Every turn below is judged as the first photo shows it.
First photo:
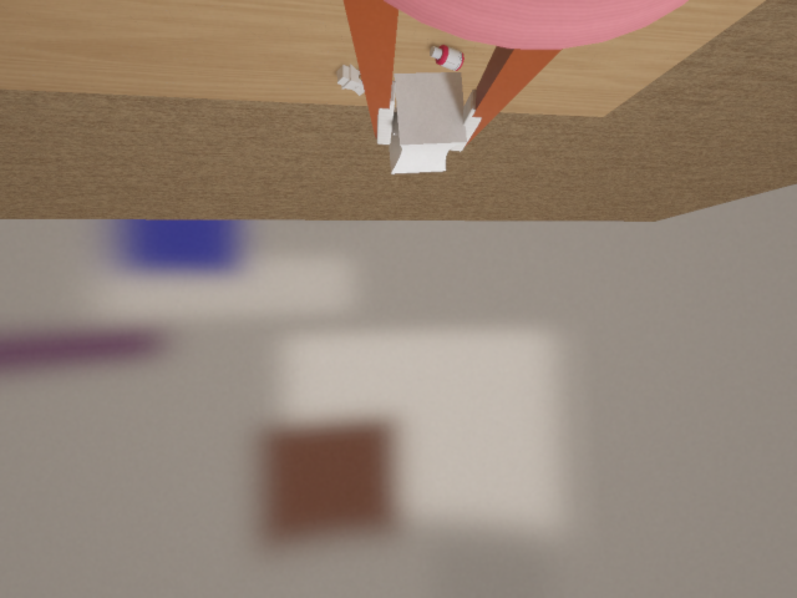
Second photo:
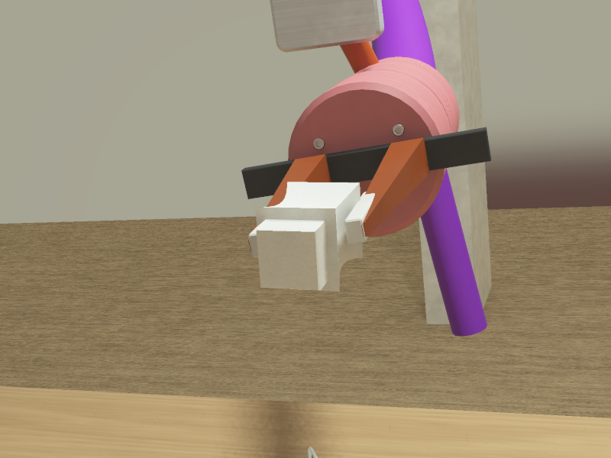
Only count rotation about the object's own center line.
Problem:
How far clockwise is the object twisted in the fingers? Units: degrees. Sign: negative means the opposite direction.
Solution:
-9

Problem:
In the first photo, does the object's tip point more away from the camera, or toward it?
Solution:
Away
